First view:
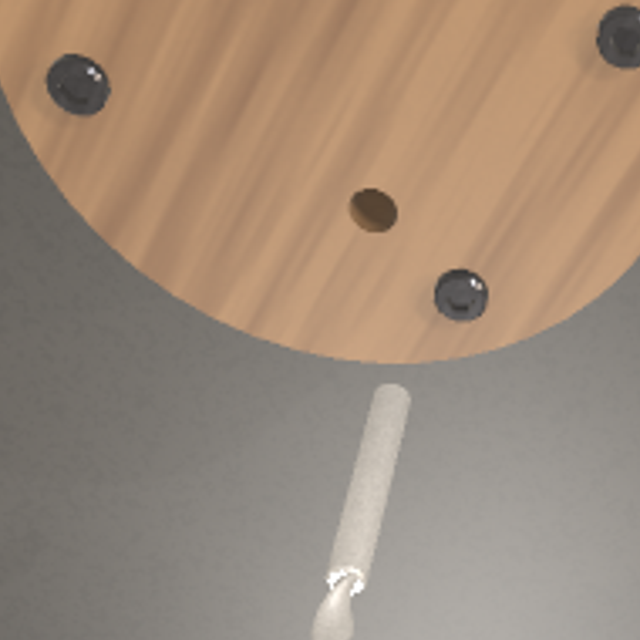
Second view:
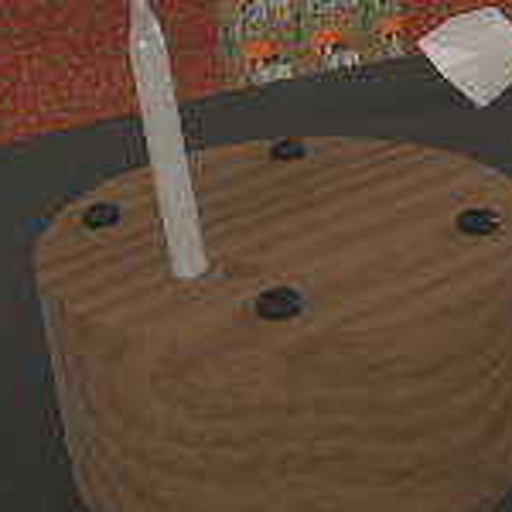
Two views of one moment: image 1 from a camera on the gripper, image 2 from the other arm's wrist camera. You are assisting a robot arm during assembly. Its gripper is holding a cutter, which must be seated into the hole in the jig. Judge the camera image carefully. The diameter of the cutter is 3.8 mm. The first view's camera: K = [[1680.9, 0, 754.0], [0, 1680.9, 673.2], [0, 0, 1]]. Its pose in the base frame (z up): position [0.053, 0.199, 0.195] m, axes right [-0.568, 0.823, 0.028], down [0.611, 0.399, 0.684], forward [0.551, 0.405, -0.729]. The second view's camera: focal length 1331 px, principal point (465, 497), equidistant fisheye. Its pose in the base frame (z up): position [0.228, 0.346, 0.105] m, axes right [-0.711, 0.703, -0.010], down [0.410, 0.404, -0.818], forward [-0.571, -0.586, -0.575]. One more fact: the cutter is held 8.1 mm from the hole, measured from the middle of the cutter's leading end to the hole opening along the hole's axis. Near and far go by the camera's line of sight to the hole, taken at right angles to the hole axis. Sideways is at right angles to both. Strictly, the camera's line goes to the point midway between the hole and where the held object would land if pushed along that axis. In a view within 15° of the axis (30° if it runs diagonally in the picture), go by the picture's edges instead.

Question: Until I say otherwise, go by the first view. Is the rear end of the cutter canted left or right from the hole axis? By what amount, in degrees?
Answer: Left, 1 degree
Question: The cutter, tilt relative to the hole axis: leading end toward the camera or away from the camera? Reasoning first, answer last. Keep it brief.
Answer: Leading end at (392, 395)
30 mm back along its center line: (342, 594)
If it were straight, that would be at (351, 575)
The difference has a component of 22.0 px away from the camera
At about 7.94 px/mm, that's 22.0 / 7.94 = 2.8 mm
Its rear end leans asin(2.8 / 30) = 5° that way, so its leading end points toward the camera
So: Toward
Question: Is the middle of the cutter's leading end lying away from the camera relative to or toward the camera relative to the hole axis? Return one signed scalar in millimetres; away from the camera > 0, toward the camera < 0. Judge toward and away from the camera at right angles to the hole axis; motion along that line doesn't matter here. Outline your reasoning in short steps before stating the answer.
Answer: The first view: leading end at (392, 395), hole at (373, 211)
The second view: leading end at (191, 272), hole at (242, 271)
Let g be the gap along the axis, d the offset away from the first view's camera, and s the offset to the right in the first view
s ≈ 6.6 mm
In the first view it looks 17.6 mm out along the axis: 0.49 g + 0.87 d - 0.03 s = 17.6
In the second view it looks 0.5 mm out along the axis: 0.91 g - 0.31 d - 0.28 s = 0.5
Solving: g = 8.0 mm, d = 15.9 mm
So: 15.9
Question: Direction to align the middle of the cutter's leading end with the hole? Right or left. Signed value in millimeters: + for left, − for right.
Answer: 6.6
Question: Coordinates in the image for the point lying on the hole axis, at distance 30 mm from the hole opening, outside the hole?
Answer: (327, 371)
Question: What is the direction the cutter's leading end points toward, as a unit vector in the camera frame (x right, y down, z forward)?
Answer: [0.02, -0.74, 0.67]
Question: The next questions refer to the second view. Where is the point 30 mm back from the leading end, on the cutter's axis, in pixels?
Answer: (142, 22)
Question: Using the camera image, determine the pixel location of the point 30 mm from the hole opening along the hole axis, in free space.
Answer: (221, 43)
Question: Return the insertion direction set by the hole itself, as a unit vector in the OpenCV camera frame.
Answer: [0.01, 0.82, 0.58]
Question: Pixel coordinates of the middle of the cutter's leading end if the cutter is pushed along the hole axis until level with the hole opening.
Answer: (198, 335)
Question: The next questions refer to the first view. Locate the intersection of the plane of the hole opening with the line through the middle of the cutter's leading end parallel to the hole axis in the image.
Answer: (402, 354)
